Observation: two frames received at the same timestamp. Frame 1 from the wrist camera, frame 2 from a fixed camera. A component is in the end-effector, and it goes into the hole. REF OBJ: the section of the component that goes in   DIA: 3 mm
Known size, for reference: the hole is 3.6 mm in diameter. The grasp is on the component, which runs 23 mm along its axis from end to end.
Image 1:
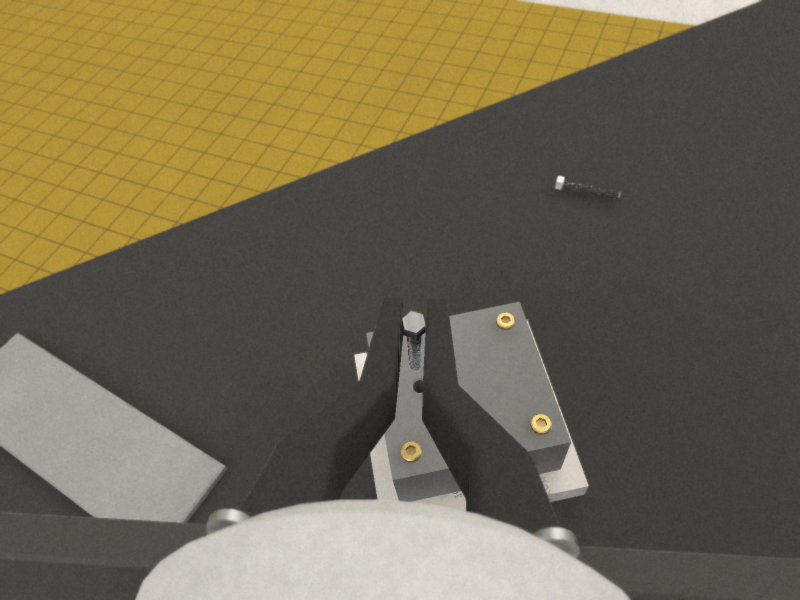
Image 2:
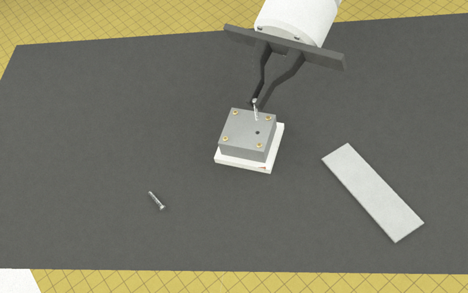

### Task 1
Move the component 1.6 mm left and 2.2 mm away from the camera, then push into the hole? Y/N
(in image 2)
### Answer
No. That move goes the wrong way. Tilt the component's top 8° towards the camera, pivoting on its bottom. Shift the component 1.6 mm left and 2.2 mm towards the camera. Then slide it straight in.
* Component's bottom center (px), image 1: (415, 364)
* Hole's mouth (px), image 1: (419, 385)
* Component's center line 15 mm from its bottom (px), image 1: (414, 337)
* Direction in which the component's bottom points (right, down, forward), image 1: [0.03, 0.46, 0.89]
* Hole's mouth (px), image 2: (257, 132)
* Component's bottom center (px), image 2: (257, 119)
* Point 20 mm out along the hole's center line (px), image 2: (255, 118)
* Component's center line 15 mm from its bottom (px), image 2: (255, 106)
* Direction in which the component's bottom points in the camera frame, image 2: [0.13, 0.65, 0.75]
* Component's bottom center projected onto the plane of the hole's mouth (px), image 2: (258, 130)
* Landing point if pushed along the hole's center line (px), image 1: (419, 395)
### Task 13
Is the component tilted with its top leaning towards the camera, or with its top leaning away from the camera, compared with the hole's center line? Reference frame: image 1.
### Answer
Towards
